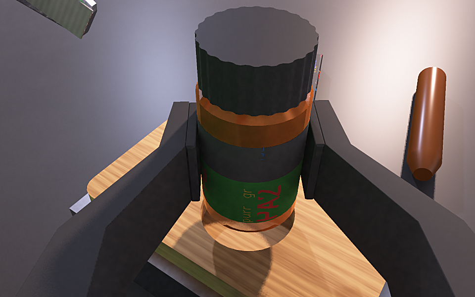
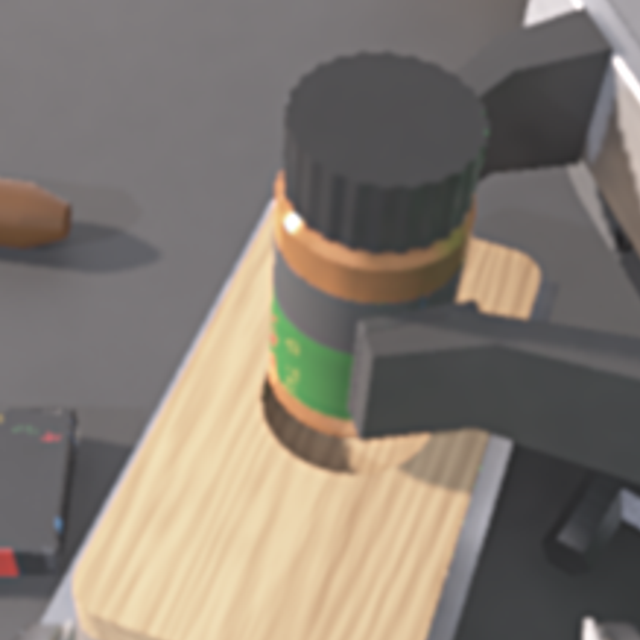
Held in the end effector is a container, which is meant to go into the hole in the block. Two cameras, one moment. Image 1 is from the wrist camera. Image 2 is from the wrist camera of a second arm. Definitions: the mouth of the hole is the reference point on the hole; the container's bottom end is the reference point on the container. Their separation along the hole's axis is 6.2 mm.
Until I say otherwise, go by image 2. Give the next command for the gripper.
It's lined up and straight, so guide it straight in.
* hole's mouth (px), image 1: (247, 210)
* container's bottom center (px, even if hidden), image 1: (249, 198)
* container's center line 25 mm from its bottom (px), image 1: (252, 136)
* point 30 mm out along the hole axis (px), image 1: (250, 138)
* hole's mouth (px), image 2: (349, 399)
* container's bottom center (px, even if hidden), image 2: (353, 374)
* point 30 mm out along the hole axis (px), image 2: (364, 278)
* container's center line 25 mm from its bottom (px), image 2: (367, 270)
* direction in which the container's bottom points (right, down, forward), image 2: [-0.06, 0.63, 0.78]
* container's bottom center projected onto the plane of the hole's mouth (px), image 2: (350, 397)
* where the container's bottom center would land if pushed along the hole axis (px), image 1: (248, 211)
